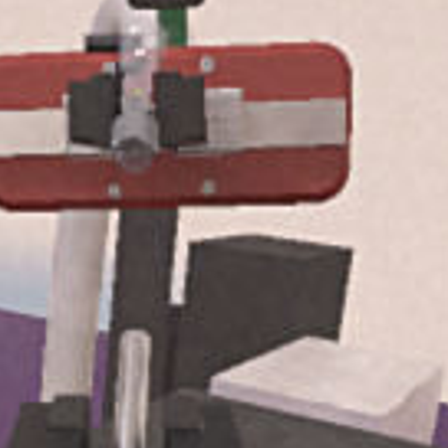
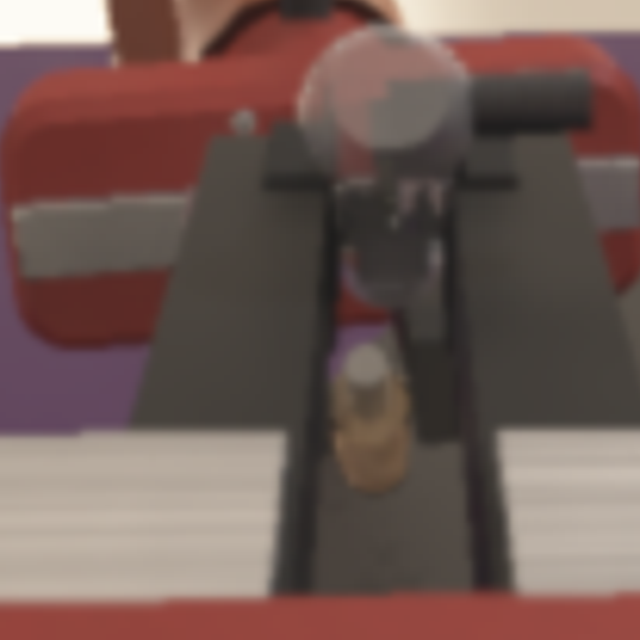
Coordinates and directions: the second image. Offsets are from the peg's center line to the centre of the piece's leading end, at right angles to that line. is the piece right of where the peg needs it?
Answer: yes
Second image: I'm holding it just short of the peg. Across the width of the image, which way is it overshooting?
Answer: To the right.
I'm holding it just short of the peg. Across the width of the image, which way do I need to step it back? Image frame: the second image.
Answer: To the left.
